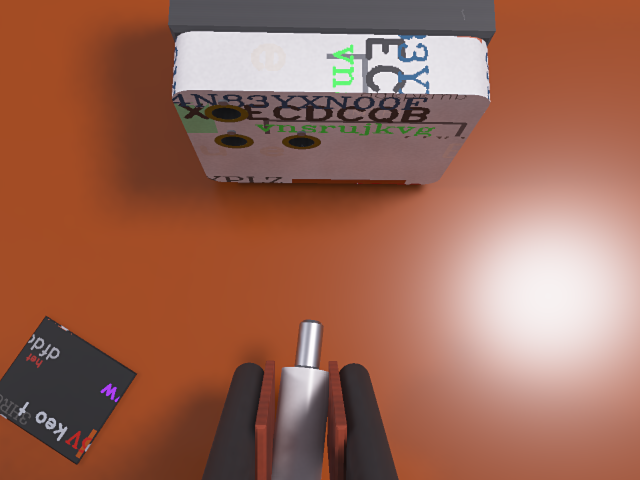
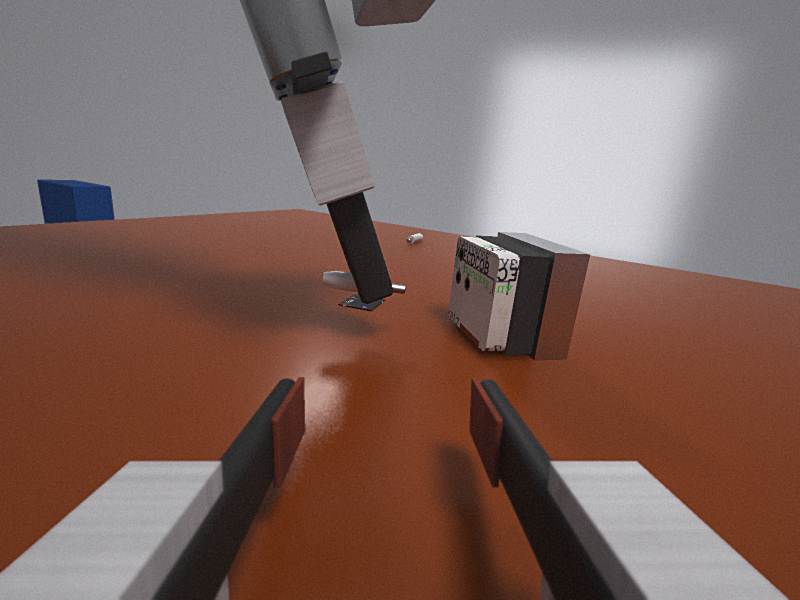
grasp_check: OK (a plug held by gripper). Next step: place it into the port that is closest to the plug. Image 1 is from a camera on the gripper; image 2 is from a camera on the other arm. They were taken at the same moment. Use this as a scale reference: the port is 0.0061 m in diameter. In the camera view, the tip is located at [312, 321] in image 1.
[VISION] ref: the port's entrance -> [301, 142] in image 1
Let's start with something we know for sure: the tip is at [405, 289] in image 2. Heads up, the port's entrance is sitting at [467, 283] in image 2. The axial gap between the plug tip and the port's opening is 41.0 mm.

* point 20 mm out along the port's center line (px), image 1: [300, 226]
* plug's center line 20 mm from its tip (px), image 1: [301, 413]
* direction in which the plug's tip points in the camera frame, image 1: [0.10, -0.94, 0.32]
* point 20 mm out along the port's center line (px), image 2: [437, 283]
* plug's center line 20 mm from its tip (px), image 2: [372, 285]
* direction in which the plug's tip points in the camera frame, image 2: [0.98, 0.13, 0.18]
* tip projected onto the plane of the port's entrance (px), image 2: [468, 290]
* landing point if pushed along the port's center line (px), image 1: [313, 148]
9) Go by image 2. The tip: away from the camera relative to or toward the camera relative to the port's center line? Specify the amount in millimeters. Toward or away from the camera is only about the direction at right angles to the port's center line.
2 mm toward
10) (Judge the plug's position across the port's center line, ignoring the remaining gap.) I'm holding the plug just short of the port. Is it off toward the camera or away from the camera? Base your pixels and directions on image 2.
It's off toward the camera.
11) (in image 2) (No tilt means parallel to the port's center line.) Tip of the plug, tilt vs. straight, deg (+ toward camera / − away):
4°
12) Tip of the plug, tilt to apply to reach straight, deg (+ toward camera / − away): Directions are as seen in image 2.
-4°
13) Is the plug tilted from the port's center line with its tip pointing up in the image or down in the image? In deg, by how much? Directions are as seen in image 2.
7° down
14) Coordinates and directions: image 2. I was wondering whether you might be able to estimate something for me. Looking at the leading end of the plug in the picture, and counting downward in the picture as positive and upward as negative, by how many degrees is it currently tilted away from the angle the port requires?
+7°
